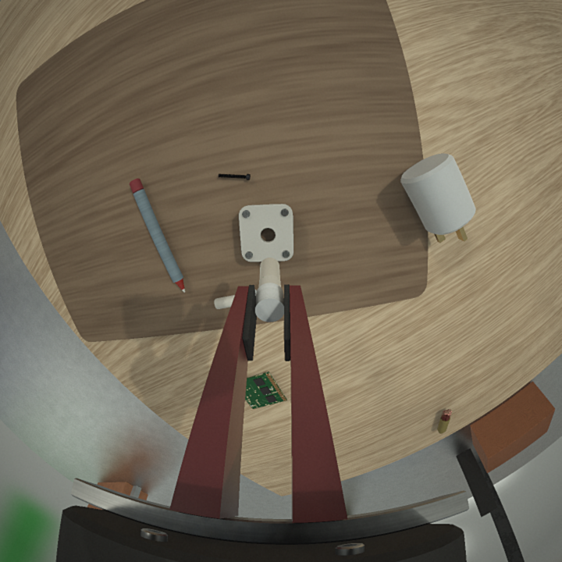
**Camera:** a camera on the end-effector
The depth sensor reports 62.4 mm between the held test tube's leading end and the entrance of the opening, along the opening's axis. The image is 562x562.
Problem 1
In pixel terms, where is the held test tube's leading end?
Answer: [269, 265]

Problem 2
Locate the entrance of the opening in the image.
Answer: [267, 235]

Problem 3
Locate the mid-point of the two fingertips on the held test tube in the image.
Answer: [270, 296]

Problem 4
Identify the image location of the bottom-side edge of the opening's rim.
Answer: [267, 242]

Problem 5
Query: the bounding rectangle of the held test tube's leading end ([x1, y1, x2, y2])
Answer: [261, 257, 278, 272]

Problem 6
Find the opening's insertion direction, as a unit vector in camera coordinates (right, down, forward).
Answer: [0.02, -0.40, 0.92]

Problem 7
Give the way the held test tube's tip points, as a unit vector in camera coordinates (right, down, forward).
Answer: [-0.04, -0.52, 0.85]

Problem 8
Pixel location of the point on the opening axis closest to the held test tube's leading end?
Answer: [259, 266]

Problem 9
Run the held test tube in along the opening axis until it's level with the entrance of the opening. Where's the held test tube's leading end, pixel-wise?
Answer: [274, 234]

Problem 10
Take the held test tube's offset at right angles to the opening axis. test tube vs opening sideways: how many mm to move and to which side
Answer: 5 mm, left

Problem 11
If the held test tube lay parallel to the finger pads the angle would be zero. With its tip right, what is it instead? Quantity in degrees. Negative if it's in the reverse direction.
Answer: -3

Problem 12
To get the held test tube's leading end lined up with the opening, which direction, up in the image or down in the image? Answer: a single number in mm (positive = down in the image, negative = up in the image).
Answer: 1

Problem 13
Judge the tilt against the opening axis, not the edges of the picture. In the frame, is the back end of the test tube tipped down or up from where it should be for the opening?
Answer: down

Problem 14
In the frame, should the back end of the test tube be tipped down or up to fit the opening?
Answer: up

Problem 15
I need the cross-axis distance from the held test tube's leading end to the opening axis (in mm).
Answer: 5 mm
